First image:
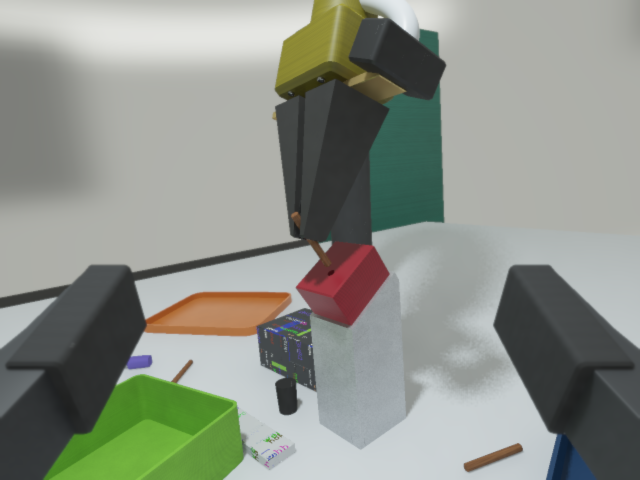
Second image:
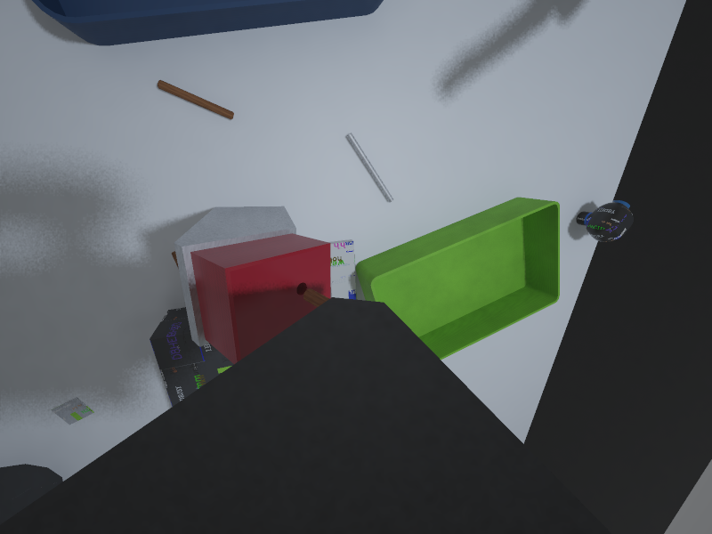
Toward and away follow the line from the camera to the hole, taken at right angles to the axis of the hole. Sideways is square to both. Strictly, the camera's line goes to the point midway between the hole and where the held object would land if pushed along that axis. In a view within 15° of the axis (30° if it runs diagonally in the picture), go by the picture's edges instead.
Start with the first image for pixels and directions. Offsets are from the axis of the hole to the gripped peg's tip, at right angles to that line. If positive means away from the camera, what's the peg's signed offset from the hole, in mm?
+0.9 mm
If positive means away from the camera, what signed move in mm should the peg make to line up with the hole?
-0.9 mm
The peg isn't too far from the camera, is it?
Yes, it is.
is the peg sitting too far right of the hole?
yes
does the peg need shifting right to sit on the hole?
no
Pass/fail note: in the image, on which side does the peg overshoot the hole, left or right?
Right
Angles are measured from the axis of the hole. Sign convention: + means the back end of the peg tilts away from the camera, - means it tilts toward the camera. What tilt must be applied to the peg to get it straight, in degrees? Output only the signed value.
-4
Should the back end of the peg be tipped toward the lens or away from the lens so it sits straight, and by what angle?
Toward the lens, 4°
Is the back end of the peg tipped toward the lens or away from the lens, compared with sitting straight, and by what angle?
Away from the lens, 4°
